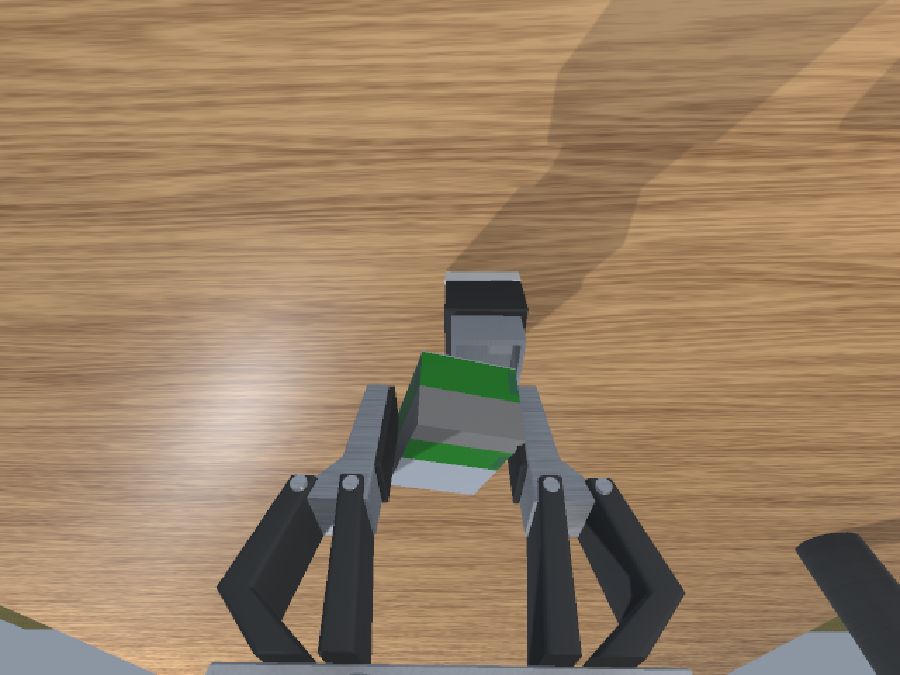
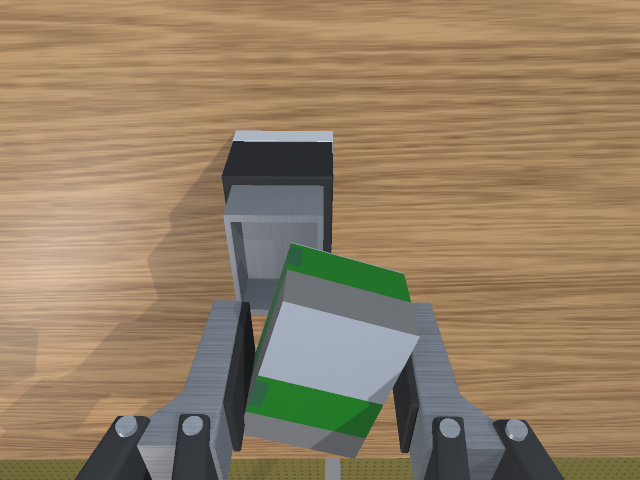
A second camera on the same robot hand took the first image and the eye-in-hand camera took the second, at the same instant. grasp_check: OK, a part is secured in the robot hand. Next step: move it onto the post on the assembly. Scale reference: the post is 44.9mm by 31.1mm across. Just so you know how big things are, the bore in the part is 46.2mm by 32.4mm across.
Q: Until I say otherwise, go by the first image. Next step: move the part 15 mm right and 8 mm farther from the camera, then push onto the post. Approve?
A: No. Swing the part's tail end 9 deg closer to the camera, pivoting on its leading end. Turn it 17 deg counterclockwise, as seen from its tail end. Then make that move, and push it straight on.

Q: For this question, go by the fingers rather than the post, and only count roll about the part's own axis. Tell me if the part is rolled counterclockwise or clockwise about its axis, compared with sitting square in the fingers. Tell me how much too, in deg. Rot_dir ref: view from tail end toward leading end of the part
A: clockwise, 17 deg
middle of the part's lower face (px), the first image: (450, 395)
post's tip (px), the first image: (485, 379)
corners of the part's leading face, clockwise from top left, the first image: (422, 349), (515, 368), (471, 430), (395, 418)
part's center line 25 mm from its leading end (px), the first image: (450, 454)
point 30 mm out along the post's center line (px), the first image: (490, 433)
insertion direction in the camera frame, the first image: [0.01, -0.62, 0.78]
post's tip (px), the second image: (277, 269)
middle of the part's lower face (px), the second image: (323, 319)
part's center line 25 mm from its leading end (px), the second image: (322, 377)
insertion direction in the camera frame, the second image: [0.01, -0.62, 0.78]
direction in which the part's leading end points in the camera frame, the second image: [0.01, -0.49, 0.87]
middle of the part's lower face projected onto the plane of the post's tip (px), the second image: (323, 284)
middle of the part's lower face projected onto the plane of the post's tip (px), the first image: (450, 367)

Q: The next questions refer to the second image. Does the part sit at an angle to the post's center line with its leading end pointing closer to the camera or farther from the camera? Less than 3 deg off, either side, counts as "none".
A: farther
